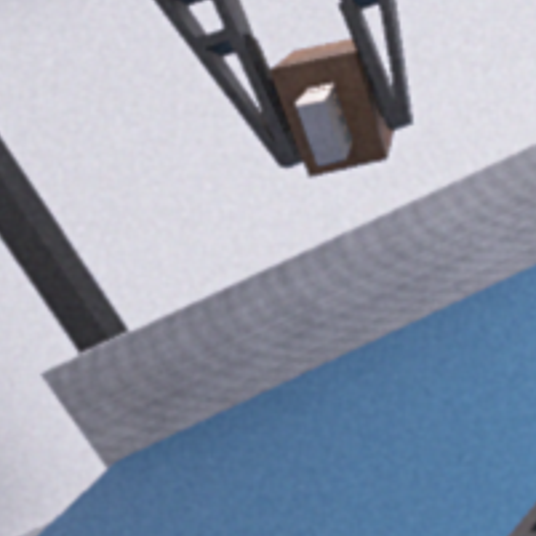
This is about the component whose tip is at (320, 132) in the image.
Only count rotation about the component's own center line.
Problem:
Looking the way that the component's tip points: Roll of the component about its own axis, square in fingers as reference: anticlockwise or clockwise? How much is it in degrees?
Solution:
7 degrees anticlockwise
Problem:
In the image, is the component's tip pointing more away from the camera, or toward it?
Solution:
toward
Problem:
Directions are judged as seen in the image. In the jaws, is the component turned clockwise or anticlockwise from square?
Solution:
clockwise
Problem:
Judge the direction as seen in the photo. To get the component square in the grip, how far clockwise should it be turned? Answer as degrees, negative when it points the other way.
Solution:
-7
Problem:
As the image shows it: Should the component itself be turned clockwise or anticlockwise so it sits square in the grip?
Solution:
anticlockwise
